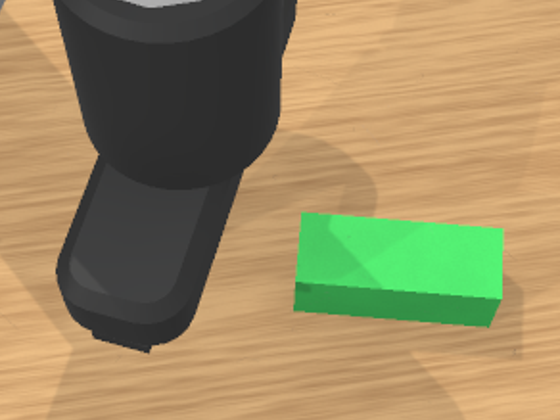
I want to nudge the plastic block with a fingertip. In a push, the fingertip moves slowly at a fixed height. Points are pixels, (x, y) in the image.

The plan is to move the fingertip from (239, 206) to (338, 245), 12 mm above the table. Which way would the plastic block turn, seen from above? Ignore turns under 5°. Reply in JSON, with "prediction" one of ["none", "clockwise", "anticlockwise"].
{"prediction": "none"}
